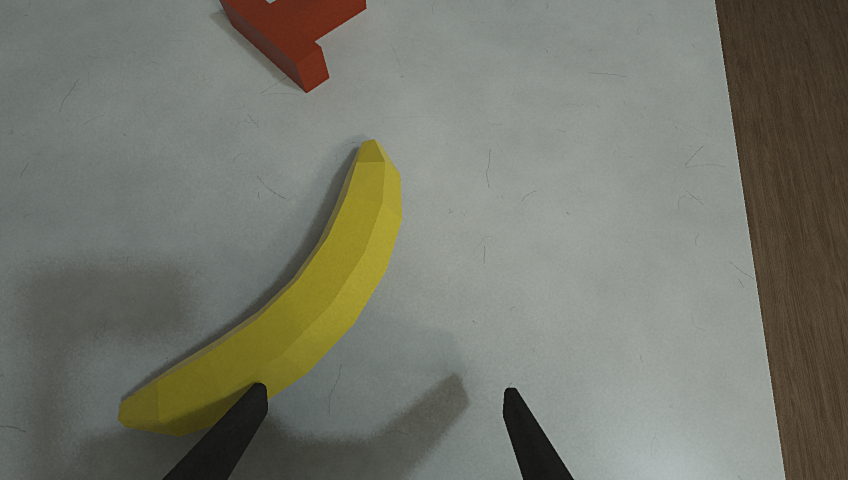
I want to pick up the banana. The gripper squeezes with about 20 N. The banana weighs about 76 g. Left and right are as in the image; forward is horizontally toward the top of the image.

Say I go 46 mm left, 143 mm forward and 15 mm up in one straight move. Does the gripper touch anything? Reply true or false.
true
